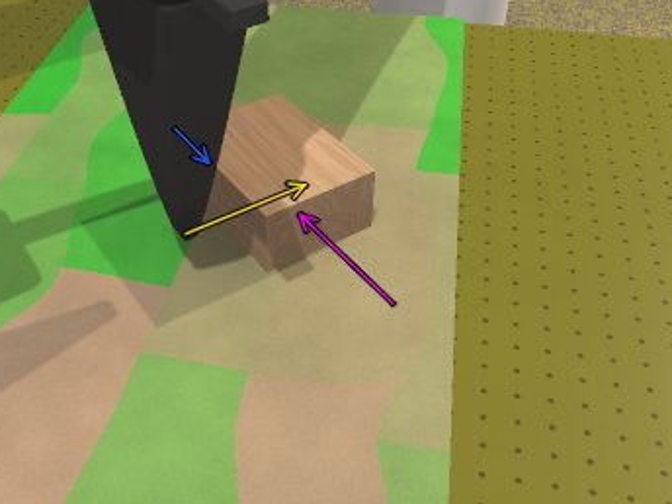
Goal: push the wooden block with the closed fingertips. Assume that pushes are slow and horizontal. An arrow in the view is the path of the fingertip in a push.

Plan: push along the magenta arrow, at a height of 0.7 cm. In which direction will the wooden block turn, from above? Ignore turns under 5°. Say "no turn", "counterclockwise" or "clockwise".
no turn
